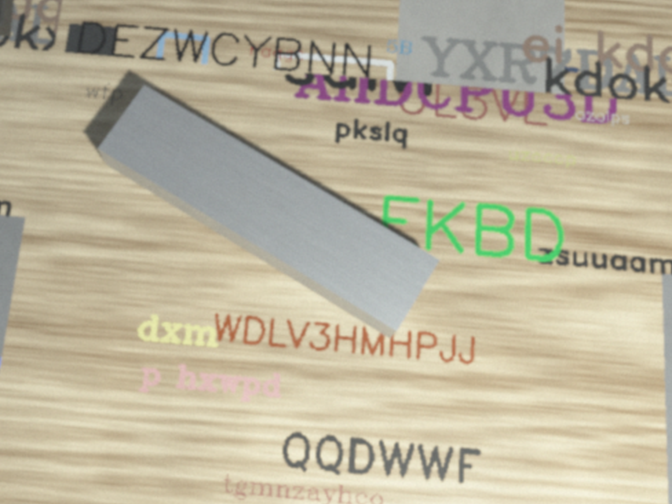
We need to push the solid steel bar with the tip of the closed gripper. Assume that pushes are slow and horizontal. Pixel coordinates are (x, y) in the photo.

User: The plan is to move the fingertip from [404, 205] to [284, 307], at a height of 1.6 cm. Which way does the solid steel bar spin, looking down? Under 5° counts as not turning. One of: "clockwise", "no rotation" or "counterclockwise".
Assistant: clockwise
